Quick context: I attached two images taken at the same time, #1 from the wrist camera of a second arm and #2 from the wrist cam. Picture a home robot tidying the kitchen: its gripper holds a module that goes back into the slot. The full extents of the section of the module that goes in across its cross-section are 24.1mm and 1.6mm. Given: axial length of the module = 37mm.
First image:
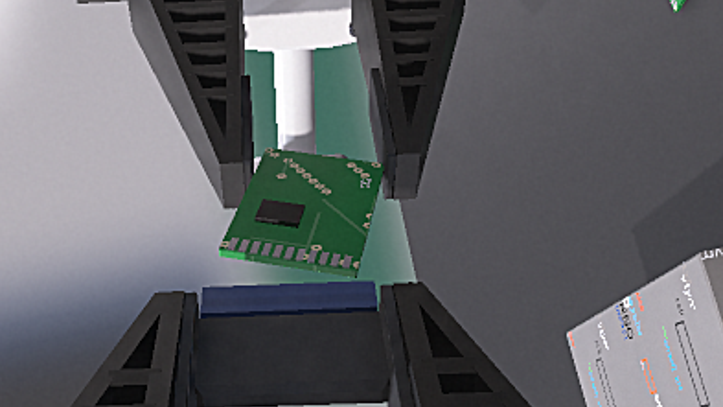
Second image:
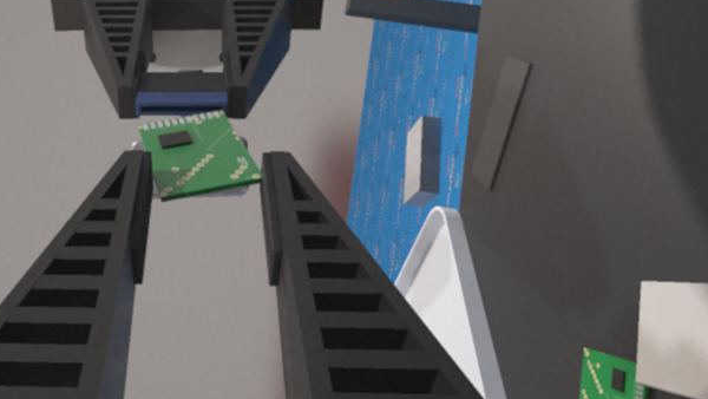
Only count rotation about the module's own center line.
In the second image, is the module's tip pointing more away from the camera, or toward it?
away
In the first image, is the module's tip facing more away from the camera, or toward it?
toward
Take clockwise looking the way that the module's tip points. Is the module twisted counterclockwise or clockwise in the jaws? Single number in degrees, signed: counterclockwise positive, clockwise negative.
4
